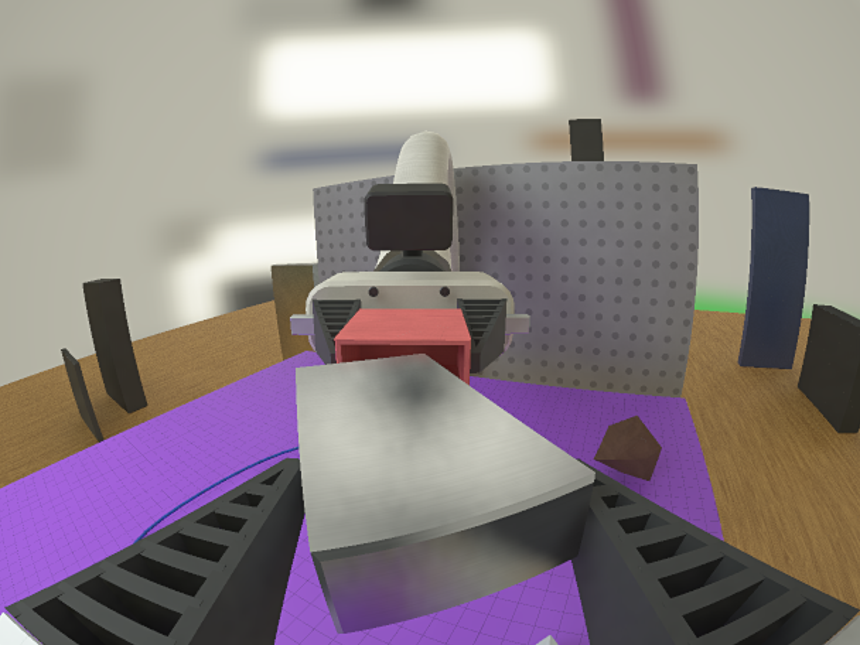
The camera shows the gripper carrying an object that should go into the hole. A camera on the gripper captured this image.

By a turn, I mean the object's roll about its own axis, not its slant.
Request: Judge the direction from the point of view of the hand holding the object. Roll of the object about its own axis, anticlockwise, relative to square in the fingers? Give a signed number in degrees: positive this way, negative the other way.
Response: 2
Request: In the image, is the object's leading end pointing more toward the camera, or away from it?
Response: away
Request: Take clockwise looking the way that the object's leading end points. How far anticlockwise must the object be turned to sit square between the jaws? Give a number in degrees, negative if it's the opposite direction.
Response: -2
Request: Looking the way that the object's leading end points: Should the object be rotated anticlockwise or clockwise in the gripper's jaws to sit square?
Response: clockwise
